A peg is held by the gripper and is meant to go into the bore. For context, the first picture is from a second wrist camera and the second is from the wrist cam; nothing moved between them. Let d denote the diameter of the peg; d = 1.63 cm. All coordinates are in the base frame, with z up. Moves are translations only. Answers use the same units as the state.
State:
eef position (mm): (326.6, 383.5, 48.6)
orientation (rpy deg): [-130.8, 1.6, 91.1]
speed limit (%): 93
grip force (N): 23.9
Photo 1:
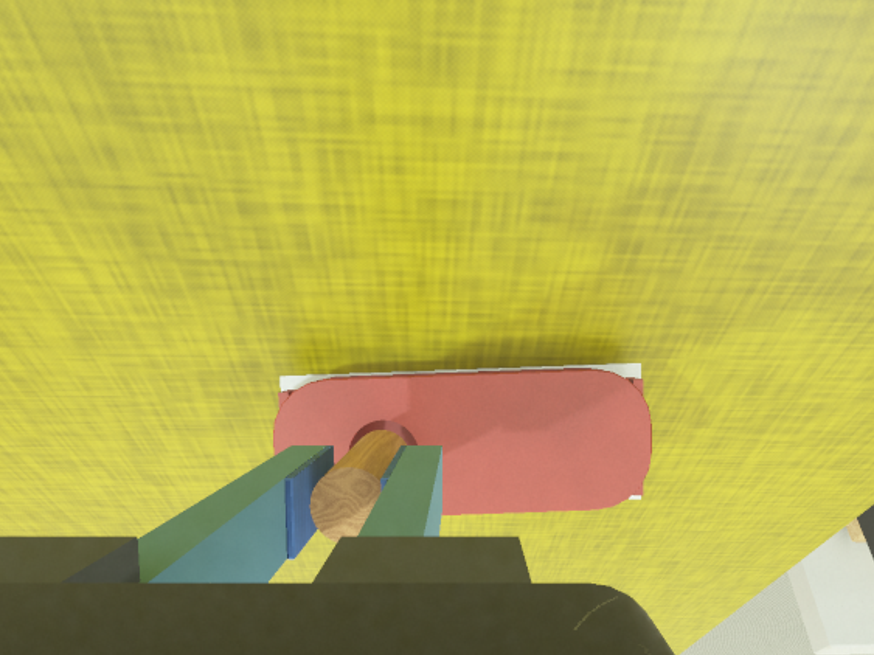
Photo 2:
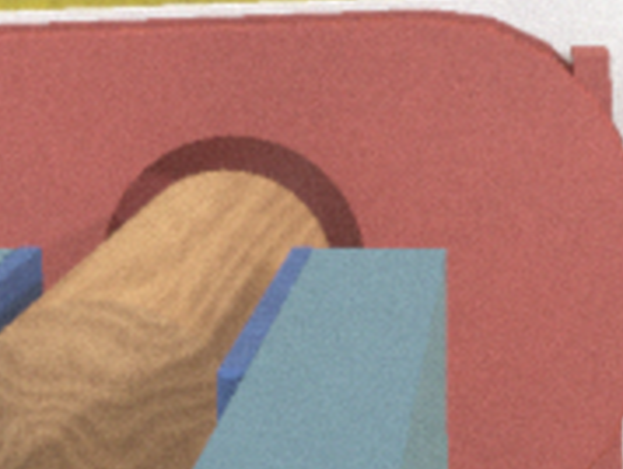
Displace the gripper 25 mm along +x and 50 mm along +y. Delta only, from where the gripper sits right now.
(25.0, 50.0, 0.0)
